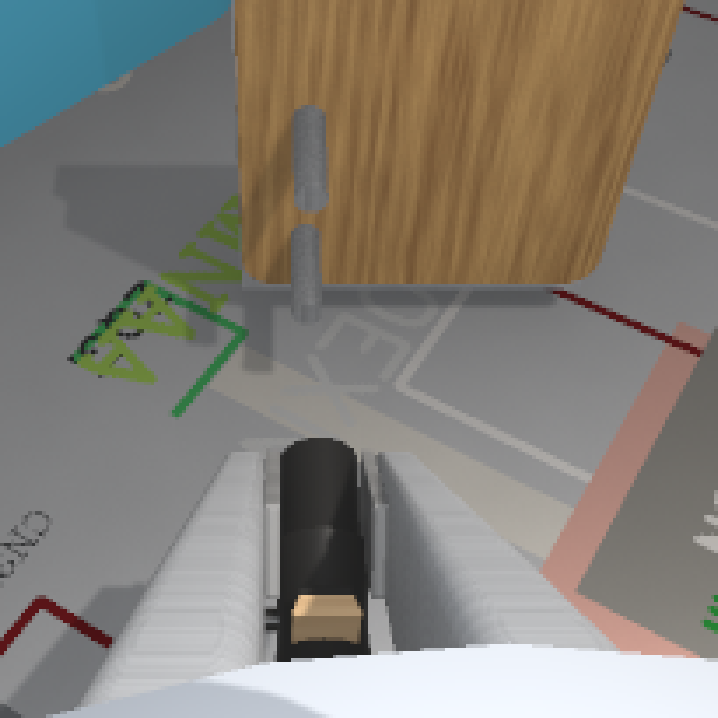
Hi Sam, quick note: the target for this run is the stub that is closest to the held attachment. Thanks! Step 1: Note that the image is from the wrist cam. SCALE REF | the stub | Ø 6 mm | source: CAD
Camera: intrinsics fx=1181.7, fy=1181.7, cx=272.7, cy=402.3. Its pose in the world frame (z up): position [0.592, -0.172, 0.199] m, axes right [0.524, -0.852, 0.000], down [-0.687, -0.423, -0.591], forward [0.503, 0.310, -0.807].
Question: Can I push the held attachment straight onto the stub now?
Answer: Yes. It's lined up and straight, so slide it straight on.
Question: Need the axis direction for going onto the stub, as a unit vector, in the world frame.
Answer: [0.85, 0.52, 0.00]
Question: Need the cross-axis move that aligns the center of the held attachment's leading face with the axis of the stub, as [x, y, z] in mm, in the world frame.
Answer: [0.0, 0.0, 0.0]
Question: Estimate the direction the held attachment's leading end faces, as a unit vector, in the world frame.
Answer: [0.85, 0.52, 0.00]
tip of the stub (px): (311, 199)
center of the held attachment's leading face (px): (318, 457)
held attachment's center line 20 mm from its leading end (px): (321, 581)
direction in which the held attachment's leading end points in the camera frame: [0.00, -0.81, 0.59]
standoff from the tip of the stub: 53.1 mm
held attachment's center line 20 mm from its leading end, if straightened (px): (321, 581)
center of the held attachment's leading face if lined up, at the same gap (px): (318, 457)
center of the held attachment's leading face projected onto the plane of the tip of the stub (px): (311, 199)
